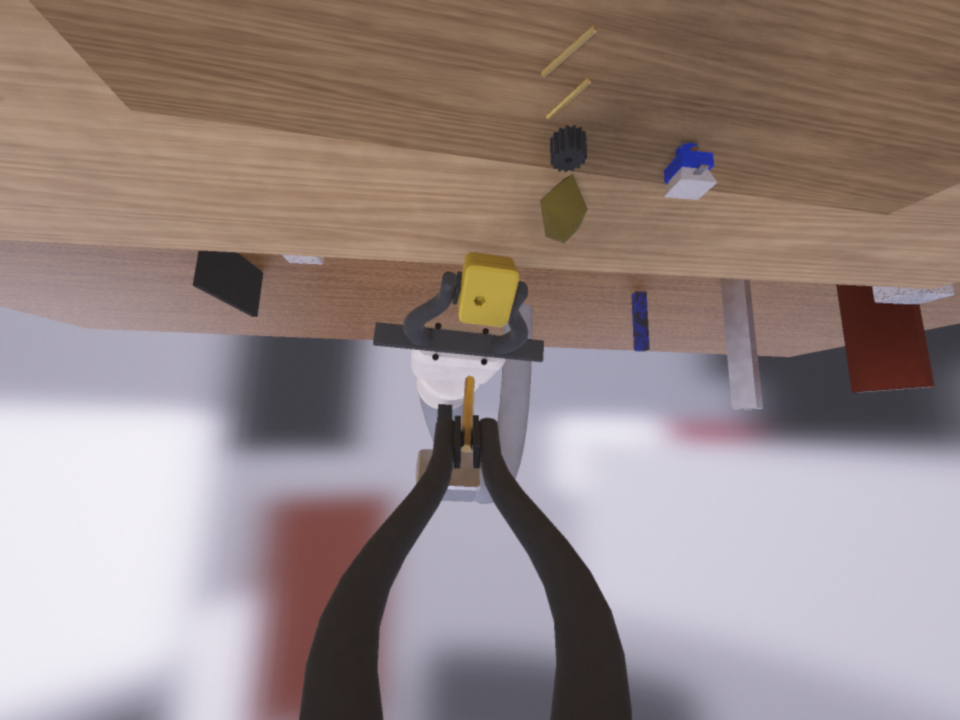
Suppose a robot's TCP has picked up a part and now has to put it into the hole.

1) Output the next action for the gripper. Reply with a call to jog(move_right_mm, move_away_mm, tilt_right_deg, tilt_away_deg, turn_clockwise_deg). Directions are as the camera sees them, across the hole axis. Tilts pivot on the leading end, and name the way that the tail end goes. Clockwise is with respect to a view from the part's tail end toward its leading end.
jog(7.2, -22.4, 4, 2, -2)
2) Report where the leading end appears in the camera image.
(470, 378)
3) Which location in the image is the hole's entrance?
(479, 301)
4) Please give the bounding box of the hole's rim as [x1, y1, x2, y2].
[474, 296, 485, 306]
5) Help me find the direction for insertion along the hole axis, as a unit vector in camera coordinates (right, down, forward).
[-0.06, -0.61, 0.79]
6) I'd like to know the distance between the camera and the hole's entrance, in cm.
16.4 cm
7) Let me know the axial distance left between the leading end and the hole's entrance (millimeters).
25 mm
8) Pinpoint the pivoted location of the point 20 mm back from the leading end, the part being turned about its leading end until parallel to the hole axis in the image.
(472, 413)
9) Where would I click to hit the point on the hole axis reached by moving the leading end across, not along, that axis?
(483, 333)
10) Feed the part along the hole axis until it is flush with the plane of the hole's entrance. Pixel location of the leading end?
(467, 344)
